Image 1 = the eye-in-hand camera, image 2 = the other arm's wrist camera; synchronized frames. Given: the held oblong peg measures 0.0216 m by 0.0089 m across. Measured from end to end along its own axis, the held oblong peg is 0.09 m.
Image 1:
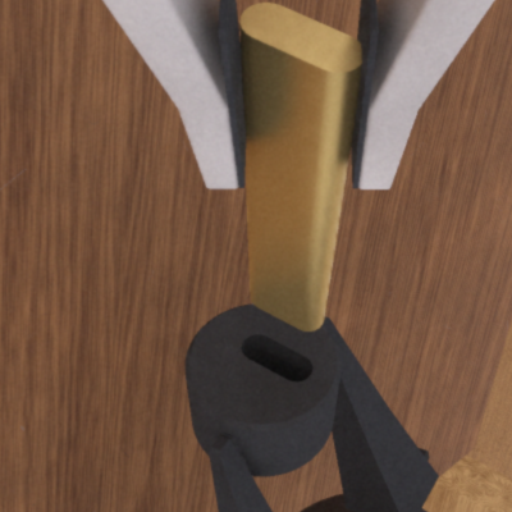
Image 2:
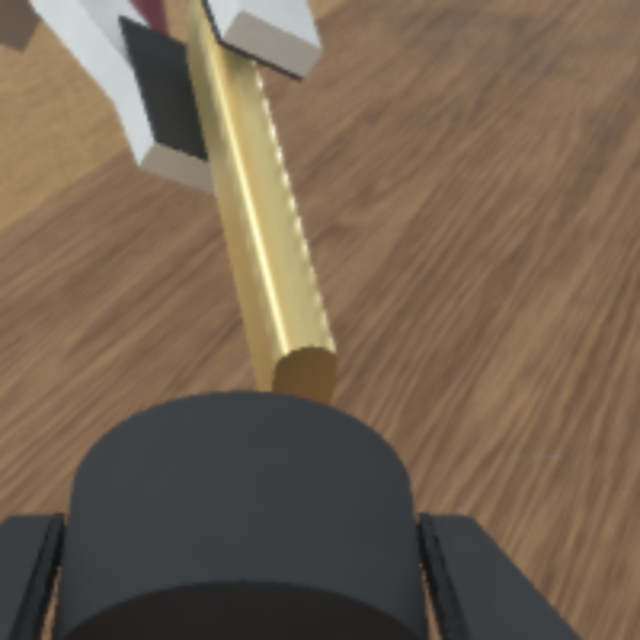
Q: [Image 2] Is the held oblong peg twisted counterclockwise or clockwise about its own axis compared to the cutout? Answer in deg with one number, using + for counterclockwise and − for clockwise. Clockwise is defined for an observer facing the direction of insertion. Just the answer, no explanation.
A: 2.7
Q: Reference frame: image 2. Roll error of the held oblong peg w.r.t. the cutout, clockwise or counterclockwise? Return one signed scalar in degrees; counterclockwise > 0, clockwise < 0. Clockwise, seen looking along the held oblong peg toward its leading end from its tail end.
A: 2.7
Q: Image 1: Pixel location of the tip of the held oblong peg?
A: (287, 306)
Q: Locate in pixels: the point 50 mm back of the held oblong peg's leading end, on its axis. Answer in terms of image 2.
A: (245, 166)
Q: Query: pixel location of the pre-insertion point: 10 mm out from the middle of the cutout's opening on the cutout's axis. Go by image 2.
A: (263, 431)
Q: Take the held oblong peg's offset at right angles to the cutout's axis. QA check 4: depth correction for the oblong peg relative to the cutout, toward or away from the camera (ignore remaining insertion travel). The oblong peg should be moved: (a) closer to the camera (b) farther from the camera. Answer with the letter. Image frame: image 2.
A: a
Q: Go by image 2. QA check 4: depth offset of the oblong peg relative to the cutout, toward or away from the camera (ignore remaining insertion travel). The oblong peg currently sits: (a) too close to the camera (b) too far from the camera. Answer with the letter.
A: b
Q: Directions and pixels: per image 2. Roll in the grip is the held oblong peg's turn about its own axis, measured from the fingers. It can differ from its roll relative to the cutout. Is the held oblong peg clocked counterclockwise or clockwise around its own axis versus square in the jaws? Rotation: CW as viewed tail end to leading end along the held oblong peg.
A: Clockwise
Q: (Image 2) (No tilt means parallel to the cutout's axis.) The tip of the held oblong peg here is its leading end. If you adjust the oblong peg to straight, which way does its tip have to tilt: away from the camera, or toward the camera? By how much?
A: Toward the camera, 6.2 degrees
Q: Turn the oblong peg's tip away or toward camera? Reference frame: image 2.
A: toward
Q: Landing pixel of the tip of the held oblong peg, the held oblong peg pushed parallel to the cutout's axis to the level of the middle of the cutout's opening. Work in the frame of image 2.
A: (305, 491)
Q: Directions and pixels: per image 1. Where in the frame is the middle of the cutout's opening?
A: (276, 357)
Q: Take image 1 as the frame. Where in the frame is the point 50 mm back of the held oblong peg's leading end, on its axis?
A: (293, 190)
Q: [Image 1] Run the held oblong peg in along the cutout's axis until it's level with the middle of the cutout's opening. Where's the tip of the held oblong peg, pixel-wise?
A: (285, 343)
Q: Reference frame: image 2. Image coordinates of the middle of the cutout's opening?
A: (264, 488)
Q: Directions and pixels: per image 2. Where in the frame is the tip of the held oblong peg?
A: (301, 397)
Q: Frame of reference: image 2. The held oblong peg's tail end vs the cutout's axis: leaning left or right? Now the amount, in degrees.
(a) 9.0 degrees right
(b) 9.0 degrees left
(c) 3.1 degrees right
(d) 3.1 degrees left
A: b
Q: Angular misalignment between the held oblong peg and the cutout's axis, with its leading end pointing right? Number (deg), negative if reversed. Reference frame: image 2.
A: 9.0
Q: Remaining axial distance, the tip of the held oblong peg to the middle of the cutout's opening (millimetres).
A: 17.1 mm
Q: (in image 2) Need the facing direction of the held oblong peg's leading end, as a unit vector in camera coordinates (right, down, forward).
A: [0.18, 0.79, -0.59]
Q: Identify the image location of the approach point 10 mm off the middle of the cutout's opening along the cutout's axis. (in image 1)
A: (277, 336)
